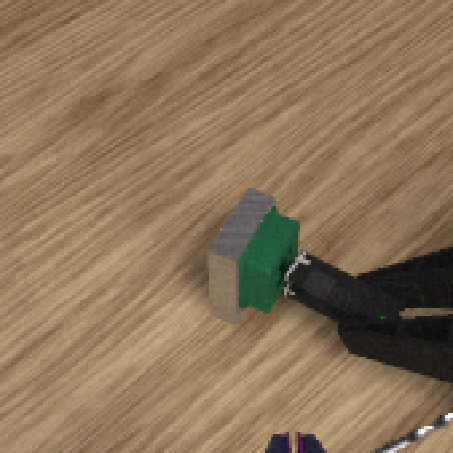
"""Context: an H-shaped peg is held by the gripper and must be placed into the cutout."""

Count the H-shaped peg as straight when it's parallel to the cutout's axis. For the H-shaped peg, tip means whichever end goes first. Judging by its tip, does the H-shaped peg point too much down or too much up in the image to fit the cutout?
up

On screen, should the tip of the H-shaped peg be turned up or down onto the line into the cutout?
down
